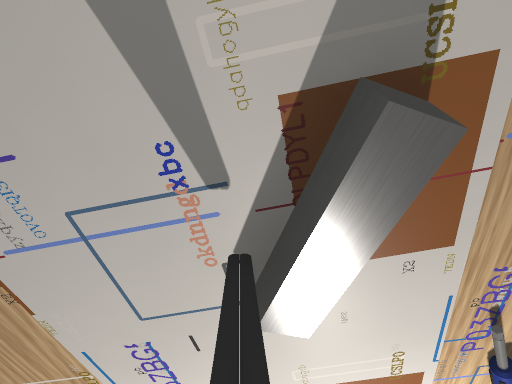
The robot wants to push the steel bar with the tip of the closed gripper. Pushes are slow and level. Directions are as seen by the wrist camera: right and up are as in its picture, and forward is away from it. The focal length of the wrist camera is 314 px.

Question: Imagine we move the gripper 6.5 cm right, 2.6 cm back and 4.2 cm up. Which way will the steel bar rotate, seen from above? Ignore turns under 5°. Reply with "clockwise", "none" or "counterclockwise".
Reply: clockwise

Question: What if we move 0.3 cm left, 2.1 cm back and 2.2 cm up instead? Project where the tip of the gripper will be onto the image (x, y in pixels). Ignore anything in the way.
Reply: (230, 212)

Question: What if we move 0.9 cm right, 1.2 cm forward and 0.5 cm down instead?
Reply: (260, 263)

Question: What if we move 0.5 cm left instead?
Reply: (228, 256)

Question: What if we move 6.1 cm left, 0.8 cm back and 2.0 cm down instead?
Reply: (97, 307)

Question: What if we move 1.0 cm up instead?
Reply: (239, 236)
